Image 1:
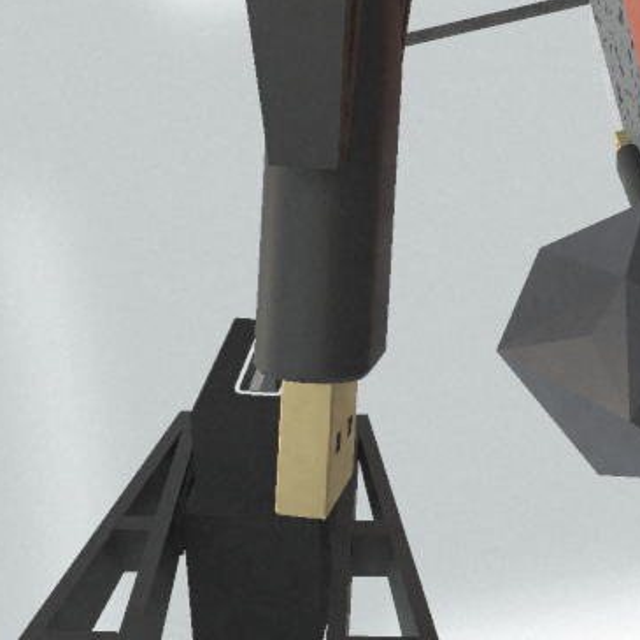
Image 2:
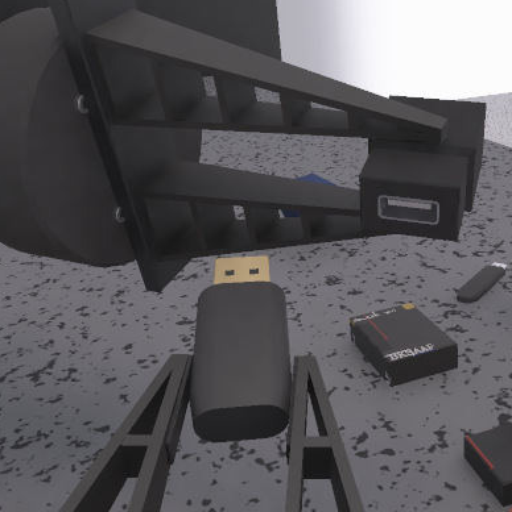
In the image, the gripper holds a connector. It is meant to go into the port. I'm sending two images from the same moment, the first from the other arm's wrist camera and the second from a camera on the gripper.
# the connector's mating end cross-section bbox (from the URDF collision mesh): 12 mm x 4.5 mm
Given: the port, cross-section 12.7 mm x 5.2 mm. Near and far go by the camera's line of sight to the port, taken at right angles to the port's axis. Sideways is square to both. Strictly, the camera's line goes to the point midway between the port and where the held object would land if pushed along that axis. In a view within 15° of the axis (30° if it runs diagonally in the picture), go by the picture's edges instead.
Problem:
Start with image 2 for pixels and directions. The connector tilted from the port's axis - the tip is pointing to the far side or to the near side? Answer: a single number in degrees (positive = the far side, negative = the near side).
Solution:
+10
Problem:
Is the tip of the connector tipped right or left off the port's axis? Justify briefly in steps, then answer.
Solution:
Tip at (242, 264)
30 mm back along its center line: (241, 360)
If it were straight, that would be at (182, 360)
The difference has a component of 53.9 px right
At about 5.22 px/mm, that's 53.9 / 5.22 = 10.3 mm
Its rear end leans asin(10.3 / 30) = 20° that way, so its tip points left
=> Left
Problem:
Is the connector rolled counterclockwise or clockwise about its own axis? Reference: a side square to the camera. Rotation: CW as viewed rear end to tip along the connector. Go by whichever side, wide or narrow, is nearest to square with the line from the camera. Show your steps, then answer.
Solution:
Across its tip, its midline runs from (215, 265) to (268, 262)
Square to the camera, that would run from (215, 264) to (269, 264)
So it's rolled about 3° counterclockwise
=> Counterclockwise
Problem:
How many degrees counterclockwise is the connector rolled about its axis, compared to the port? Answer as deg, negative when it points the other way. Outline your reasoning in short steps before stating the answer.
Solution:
Across its tip, its midline runs from (215, 265) to (268, 262)
Matched to the port, that would run from (215, 267) to (268, 261)
So it's rolled about 4° clockwise
=> -4
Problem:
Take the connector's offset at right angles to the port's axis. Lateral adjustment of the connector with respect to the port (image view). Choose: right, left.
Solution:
Right
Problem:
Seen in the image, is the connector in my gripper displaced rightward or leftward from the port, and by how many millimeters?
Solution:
Leftward, 27.8 mm
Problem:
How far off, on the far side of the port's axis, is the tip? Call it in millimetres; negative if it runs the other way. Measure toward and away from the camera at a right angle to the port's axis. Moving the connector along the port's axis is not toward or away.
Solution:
+26.0
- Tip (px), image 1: (316, 493)
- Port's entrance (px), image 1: (268, 363)
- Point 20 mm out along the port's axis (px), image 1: (264, 226)
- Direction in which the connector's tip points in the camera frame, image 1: [-0.06, 1.00, 0.05]
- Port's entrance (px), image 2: (408, 209)
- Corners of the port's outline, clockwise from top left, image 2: (380, 196), (437, 203), (436, 222), (380, 216)
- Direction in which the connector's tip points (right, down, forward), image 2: [-0.14, -0.53, 0.83]
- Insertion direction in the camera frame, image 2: [0.24, -0.54, 0.81]
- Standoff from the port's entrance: 11.6 mm
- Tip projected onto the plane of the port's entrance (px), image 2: (260, 234)
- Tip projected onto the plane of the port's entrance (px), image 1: (316, 587)
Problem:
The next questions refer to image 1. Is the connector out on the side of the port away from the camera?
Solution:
No
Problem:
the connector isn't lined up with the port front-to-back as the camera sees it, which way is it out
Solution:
forward, toward the camera
